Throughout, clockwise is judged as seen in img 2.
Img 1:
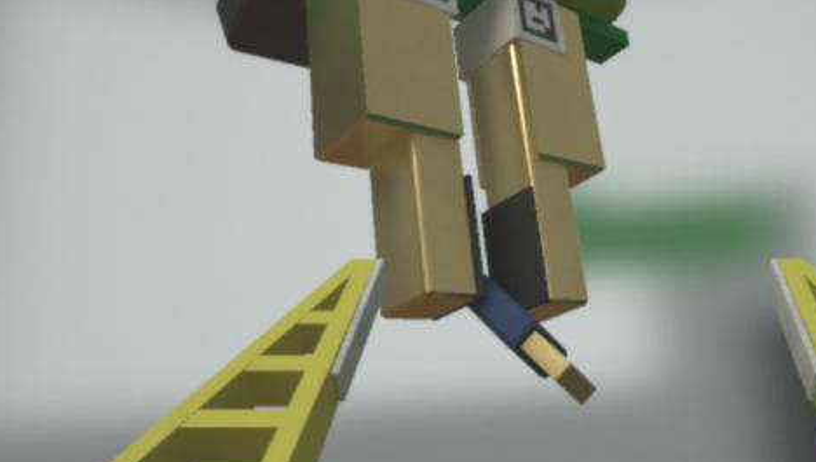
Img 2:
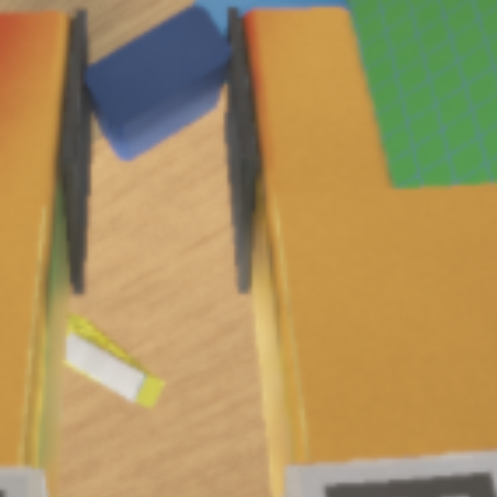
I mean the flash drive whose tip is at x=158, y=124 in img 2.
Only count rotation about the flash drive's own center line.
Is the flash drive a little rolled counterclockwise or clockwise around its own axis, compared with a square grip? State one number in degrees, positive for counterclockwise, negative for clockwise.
31

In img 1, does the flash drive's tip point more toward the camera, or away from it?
Toward

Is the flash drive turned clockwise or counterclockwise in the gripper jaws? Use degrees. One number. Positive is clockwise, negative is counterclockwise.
-31
